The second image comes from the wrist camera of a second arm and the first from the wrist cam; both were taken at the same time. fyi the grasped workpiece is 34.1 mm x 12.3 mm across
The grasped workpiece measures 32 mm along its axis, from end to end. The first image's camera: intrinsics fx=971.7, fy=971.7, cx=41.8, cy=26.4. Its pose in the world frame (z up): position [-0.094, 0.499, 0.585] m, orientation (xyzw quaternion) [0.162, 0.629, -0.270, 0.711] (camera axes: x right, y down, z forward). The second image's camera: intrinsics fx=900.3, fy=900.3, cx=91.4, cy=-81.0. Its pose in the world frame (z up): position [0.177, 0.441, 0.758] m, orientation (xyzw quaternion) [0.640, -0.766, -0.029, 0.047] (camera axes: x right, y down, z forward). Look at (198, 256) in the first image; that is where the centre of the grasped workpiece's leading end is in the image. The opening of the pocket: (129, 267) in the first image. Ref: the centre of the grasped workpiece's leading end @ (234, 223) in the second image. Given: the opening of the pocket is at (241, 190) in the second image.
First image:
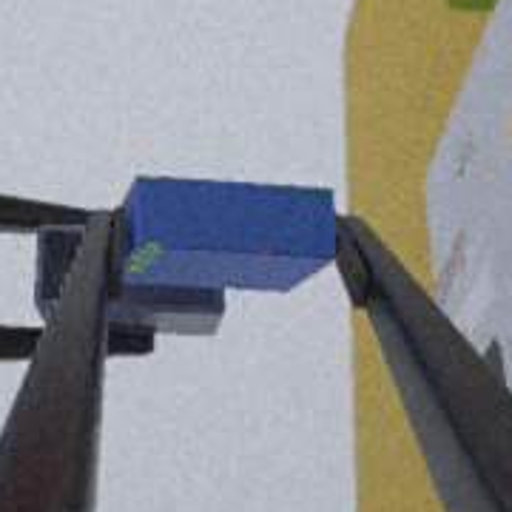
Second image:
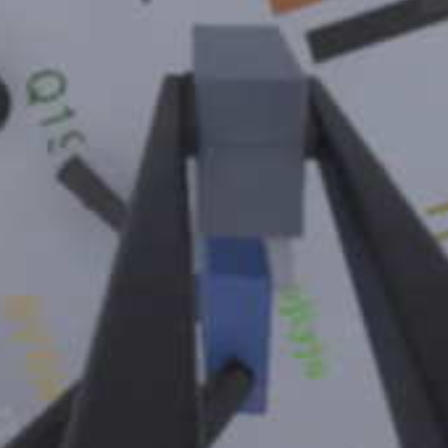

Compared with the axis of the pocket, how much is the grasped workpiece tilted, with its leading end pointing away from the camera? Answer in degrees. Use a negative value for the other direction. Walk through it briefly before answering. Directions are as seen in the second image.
Leading end at (234, 223)
30 mm back along its center line: (229, 346)
If it were straight, that would be at (233, 360)
The difference has a component of 11.9 px away from the camera
At about 2.72 px/mm, that's 11.9 / 2.72 = 4.4 mm
Its tail end leans asin(4.4 / 30) = 8° that way, so its leading end points towards the camera
Final answer: -8
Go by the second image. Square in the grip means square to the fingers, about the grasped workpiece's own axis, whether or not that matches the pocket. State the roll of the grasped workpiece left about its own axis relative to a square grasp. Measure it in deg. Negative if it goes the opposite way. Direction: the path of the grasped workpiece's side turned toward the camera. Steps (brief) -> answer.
Across its leading end, its midline runs from (207, 222) to (261, 225)
Square in the fingers, that would run from (207, 222) to (261, 225)
So it's rolled about 0°
Final answer: 0
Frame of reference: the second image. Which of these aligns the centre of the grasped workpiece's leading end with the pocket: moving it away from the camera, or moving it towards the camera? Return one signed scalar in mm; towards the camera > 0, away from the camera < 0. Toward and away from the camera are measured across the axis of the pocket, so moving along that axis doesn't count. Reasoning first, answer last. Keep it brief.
The second image: leading end at (234, 223), pocket at (241, 190)
The first image: leading end at (198, 256), pocket at (129, 267)
Let g be the gap along the axis, d the offset away from the second image's camera, and s the offset to the right in the second image
s ≈ -1.3 mm
In the second image it looks 6.7 mm out along the axis: 0.92 g - 0.39 d = 6.7
In the first image it looks 13.8 mm across the axis (right is positive): 1.0 d - 0.02 s = 13.8
Solving: g = 13.1 mm, d = 13.8 mm
Final answer: 13.8
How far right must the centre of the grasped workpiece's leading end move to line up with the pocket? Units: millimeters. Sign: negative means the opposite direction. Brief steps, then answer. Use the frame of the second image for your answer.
Leading end at (234, 223), pocket at (241, 190)
Gap along the axis ≈ 13.0 mm
Pushed straight in, it lands at (234, 163)
Its miss has a component of 6.7 px left
Scale that way ≈ 5.12 px/mm
Offset = 6.7 / 5.12 = 1.3 mm
Final answer: 1.3
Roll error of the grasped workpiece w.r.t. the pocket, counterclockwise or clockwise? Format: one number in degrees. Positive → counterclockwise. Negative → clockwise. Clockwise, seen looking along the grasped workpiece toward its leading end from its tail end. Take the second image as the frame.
0
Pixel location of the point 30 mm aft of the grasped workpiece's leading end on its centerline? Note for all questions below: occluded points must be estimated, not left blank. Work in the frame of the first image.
(234, 218)
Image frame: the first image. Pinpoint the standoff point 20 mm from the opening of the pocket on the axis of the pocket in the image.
(128, 244)
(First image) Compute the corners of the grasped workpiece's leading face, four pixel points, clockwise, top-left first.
(116, 222), (279, 233), (282, 290), (115, 279)
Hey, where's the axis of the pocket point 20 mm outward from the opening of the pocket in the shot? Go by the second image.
(240, 290)
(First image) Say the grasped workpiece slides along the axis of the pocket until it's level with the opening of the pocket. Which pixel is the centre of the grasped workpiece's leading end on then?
(195, 270)
